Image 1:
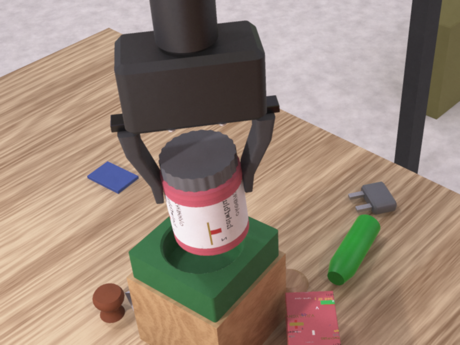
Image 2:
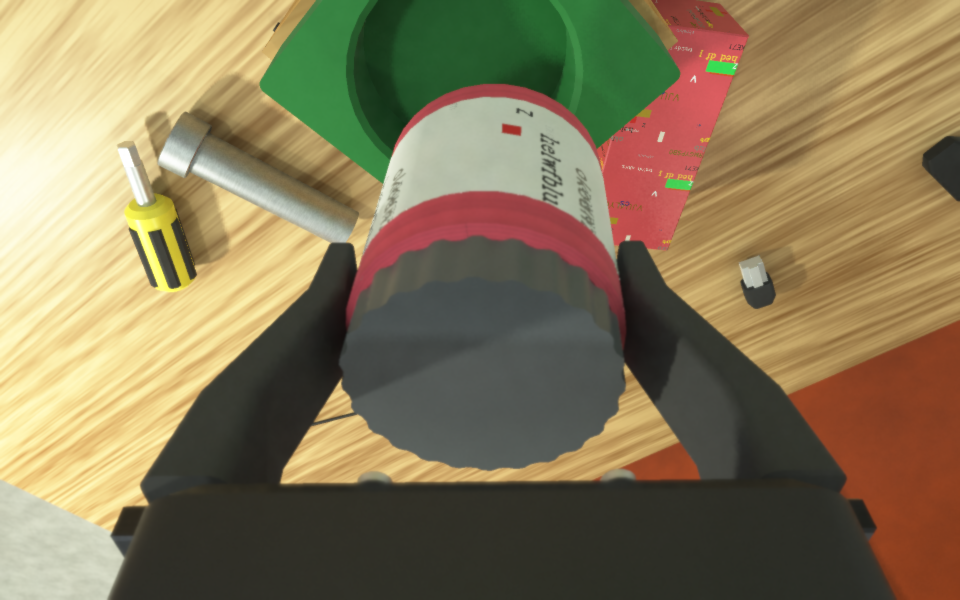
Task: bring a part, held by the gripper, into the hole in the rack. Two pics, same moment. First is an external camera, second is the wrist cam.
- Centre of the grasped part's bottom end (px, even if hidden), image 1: (212, 229)
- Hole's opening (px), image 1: (202, 242)
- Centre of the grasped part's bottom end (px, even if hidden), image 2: (495, 181)
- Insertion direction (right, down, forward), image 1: [0.06, 0.78, 0.62]
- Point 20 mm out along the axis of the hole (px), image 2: (464, 112)
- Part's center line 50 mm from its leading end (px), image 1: (202, 182)
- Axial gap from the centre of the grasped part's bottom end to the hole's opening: 29.0 mm
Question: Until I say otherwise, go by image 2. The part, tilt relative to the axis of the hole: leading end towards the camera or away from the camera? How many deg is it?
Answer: Towards, 1 degree
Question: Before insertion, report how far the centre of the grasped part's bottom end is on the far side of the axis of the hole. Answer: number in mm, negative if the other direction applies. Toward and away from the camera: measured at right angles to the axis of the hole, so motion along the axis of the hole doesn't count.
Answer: +17.0
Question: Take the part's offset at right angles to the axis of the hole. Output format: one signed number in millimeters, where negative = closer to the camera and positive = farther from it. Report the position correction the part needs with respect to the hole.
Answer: -17.0
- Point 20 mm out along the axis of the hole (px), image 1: (200, 224)
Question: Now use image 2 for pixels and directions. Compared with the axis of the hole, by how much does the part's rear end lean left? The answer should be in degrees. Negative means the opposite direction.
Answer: +4
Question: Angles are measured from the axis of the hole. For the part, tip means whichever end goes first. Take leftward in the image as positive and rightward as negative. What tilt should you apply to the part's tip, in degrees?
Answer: 4°
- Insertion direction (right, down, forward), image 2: [-0.01, -0.64, 0.77]
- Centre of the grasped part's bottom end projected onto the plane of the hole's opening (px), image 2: (492, 134)
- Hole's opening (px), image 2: (464, 83)
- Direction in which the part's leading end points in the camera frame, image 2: [0.05, -0.66, 0.75]
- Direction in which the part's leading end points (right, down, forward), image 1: [0.12, 0.76, 0.64]
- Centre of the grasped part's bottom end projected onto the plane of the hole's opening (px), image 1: (214, 255)
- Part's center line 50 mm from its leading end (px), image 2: (487, 296)
